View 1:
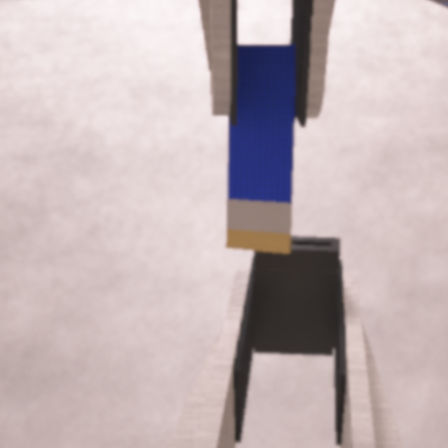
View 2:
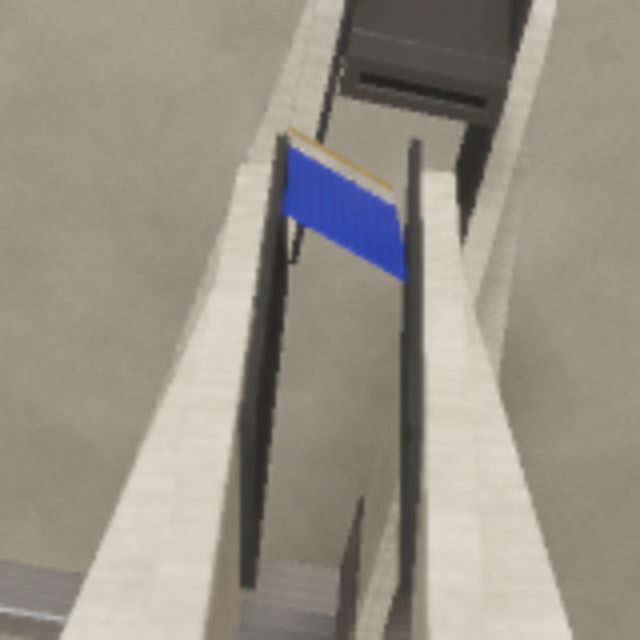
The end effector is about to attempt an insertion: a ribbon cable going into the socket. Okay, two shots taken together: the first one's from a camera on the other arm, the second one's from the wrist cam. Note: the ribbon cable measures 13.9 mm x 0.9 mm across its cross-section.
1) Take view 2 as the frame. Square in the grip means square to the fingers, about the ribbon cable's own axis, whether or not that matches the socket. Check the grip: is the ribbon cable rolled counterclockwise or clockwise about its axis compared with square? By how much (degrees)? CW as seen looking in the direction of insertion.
28 degrees clockwise
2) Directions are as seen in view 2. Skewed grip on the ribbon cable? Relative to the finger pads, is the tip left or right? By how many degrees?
2 degrees left
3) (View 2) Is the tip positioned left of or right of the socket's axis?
Left
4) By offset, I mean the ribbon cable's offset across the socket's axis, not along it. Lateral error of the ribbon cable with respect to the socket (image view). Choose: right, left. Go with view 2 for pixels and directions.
Left
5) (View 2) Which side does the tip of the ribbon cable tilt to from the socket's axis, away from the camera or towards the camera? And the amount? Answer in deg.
25 degrees away
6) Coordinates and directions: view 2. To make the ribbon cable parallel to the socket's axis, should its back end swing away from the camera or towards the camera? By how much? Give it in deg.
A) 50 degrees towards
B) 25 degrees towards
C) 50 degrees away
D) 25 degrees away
D
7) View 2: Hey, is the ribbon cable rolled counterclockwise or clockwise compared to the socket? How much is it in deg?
19 degrees clockwise
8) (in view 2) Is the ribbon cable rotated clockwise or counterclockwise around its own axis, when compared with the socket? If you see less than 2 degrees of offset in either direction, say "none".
Clockwise
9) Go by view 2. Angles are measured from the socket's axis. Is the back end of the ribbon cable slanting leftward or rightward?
It slants rightward.
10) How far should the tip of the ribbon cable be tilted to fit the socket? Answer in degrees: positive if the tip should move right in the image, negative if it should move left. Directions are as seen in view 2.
+3°
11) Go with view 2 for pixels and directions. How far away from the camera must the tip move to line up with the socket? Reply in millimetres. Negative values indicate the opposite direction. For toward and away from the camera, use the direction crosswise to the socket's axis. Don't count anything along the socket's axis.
-8.1
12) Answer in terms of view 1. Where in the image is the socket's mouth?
[297, 242]
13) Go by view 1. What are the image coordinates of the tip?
[258, 250]
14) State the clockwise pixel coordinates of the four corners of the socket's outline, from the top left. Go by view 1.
[264, 239], [330, 242], [330, 245], [263, 242]
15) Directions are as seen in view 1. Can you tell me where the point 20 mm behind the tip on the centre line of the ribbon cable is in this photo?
[260, 150]
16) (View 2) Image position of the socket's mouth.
[424, 92]
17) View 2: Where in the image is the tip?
[339, 158]
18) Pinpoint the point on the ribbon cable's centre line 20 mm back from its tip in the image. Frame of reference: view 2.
[341, 197]
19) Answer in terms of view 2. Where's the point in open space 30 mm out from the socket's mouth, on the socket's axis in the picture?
[412, 260]
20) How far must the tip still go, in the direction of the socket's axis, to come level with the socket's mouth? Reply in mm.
3.1 mm
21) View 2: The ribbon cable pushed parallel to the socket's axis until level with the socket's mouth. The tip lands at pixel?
[341, 143]
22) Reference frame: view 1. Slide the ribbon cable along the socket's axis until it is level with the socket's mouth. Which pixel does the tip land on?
[258, 263]
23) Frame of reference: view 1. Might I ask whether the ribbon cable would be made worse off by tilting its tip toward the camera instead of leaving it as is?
Yes
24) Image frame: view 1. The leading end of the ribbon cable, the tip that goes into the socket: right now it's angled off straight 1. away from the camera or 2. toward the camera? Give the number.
2
